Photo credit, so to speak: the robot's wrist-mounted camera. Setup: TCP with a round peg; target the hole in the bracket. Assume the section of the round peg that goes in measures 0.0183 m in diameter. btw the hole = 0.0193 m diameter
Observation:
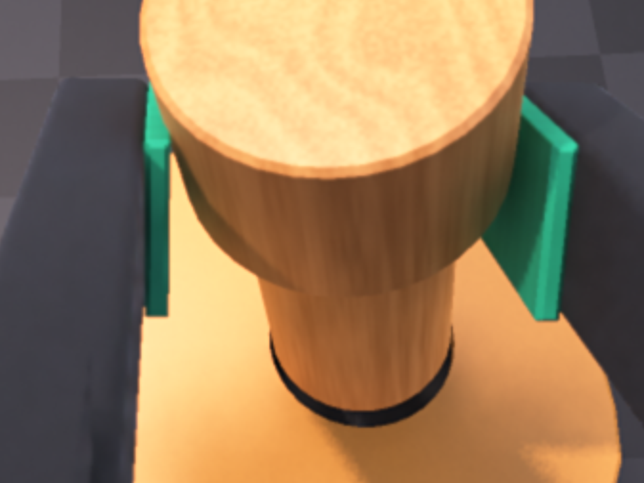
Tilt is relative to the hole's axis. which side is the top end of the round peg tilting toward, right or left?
left
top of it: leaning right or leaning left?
left
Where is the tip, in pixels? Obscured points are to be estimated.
(360, 328)
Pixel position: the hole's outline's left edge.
(271, 319)
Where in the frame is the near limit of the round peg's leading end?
(346, 403)
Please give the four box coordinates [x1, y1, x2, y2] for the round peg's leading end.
[280, 256, 442, 405]
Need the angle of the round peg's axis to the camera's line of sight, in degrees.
22°
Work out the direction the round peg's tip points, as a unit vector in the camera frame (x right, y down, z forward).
[0.16, 0.49, 0.86]
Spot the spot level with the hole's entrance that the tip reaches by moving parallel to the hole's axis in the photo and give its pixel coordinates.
(358, 337)
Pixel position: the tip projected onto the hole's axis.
(362, 328)
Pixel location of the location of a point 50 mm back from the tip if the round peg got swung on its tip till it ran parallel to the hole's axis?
(409, 60)
